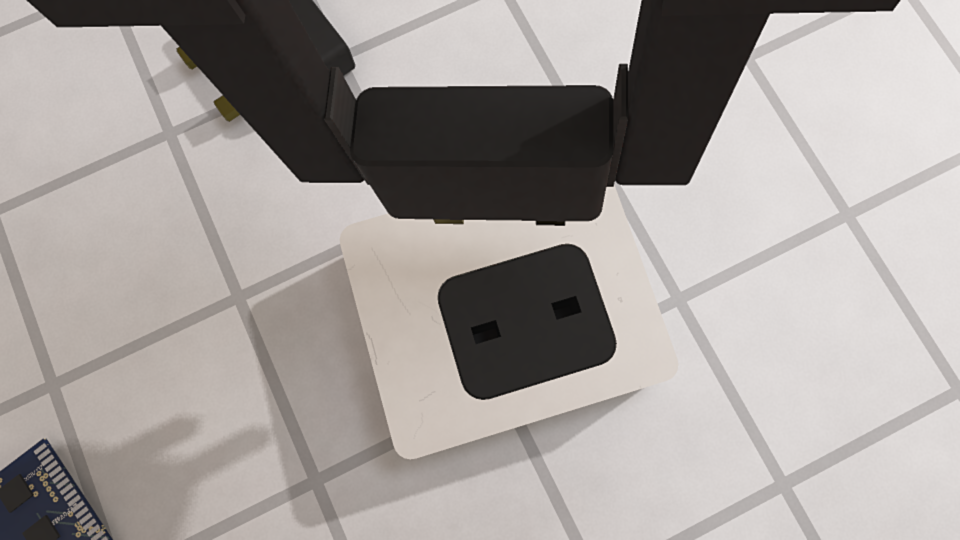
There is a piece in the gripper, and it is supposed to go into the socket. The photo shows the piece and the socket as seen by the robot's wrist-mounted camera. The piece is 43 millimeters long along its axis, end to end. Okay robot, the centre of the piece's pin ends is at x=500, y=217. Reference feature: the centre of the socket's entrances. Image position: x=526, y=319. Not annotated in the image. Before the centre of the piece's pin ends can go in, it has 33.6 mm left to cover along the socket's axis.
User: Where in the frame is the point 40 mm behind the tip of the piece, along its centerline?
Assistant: x=481, y=131

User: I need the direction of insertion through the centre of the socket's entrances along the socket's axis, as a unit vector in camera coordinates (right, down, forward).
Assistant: [0.01, 0.21, 0.98]

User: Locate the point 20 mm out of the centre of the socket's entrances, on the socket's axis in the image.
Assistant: x=530, y=307

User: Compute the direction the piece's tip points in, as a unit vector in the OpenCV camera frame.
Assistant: [0.10, 0.27, 0.96]

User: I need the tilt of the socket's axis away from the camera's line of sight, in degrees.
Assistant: 9 degrees

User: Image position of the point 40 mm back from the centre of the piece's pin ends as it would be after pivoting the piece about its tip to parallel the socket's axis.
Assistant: x=503, y=145

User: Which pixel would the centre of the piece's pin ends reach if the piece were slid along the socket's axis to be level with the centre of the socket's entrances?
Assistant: x=498, y=253

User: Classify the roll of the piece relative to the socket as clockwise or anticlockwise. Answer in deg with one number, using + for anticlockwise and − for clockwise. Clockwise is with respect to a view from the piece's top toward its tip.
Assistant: -20

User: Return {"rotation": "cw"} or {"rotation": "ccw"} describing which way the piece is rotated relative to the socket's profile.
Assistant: {"rotation": "cw"}

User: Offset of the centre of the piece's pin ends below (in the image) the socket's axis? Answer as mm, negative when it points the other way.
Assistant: -18

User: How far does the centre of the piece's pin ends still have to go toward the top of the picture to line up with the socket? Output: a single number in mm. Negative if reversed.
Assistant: -18

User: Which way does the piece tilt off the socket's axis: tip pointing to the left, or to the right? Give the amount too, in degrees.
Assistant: right, 5 degrees

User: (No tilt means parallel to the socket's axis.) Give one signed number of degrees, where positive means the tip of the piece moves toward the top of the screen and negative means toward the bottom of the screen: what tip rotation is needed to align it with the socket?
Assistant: 4

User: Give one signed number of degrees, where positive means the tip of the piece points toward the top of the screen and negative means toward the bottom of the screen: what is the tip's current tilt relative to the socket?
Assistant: -4
